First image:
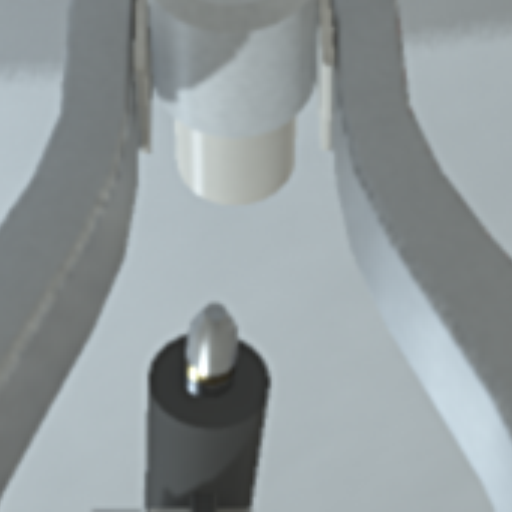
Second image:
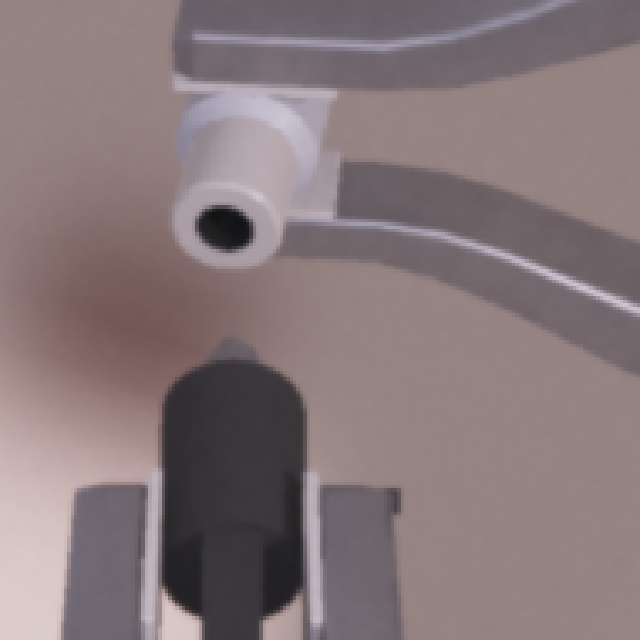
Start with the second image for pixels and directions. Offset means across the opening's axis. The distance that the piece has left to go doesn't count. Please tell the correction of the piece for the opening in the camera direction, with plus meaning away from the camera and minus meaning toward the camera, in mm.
+3 mm
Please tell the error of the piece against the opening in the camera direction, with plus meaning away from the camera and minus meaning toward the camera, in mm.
-3 mm
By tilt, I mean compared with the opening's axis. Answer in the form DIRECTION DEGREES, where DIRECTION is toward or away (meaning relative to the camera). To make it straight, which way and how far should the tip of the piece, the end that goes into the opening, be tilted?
toward 7
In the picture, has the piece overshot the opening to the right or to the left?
It has overshot to the right.
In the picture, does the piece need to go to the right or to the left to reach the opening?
It needs to go to the left.
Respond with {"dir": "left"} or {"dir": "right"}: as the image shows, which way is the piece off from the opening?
{"dir": "right"}
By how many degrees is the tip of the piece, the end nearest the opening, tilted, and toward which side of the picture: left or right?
8° to the left
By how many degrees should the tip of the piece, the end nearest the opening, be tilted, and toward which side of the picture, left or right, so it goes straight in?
8° to the right
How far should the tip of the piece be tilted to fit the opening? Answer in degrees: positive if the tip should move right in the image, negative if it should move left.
+8°
